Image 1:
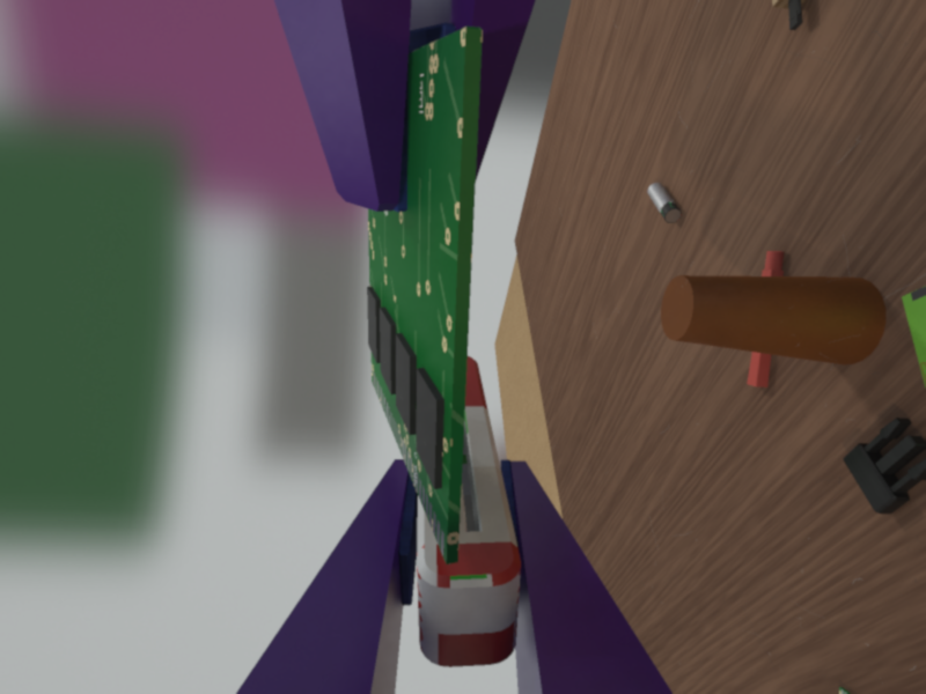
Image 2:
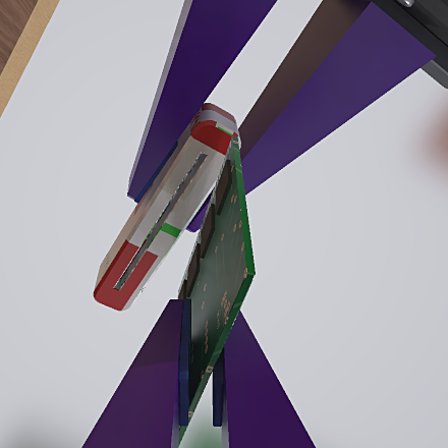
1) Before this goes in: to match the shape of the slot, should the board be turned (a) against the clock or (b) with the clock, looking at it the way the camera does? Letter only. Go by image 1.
b
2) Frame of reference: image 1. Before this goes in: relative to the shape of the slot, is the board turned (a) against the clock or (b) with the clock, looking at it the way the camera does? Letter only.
a
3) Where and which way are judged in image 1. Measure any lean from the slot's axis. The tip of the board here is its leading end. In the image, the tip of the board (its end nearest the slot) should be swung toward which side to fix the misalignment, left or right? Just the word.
right
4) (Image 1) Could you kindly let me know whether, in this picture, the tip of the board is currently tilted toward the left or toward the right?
The tip is tilted toward the left.
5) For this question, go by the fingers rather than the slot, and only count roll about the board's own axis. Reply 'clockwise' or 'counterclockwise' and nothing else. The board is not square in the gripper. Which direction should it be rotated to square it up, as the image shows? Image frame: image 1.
counterclockwise
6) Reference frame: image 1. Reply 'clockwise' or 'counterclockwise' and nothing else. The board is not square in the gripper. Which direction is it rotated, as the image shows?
clockwise
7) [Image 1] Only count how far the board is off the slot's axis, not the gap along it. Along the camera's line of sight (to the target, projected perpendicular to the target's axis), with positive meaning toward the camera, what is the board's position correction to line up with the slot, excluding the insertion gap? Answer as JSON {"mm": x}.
{"mm": -11}
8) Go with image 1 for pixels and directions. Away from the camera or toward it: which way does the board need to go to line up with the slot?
away
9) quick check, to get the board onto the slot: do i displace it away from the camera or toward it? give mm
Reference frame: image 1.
away from the camera, 11 mm
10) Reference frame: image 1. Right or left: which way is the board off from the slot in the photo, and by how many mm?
Left, 11 mm
